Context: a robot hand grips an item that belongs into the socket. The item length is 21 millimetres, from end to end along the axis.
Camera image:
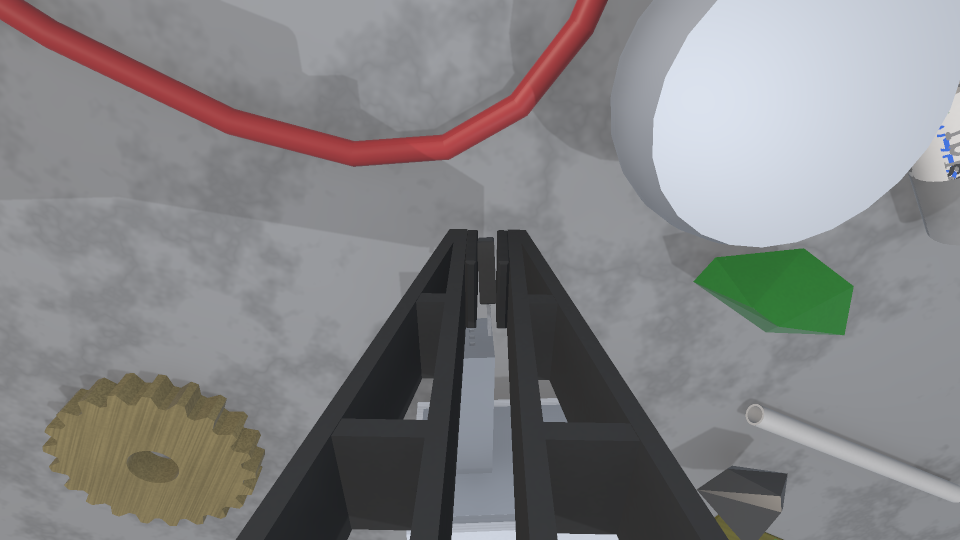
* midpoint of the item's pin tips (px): (489, 332)
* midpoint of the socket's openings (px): (472, 337)
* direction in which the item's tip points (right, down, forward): [0.05, 0.99, 0.16]
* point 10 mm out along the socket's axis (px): (471, 301)
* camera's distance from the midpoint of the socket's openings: 11.7 cm
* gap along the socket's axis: 5 mm
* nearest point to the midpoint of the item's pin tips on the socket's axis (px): (472, 320)
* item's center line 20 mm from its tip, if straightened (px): (491, 253)
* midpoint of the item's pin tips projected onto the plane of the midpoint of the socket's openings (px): (489, 349)
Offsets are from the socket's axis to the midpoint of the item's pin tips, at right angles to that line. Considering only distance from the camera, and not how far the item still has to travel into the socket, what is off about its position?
It is too close to the camera
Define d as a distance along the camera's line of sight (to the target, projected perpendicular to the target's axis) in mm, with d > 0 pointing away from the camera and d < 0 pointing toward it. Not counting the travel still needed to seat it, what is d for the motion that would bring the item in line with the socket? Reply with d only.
4
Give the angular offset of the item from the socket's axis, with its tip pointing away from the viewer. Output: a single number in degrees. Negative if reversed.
-21.6
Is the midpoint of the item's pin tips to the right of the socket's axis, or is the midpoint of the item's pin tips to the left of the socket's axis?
right
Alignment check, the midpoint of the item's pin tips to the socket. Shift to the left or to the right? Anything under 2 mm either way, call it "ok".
left
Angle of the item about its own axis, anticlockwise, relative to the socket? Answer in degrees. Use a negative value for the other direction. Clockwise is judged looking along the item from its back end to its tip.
-3.6
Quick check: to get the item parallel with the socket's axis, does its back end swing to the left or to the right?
right
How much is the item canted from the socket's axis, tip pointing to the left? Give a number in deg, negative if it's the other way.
-3.0
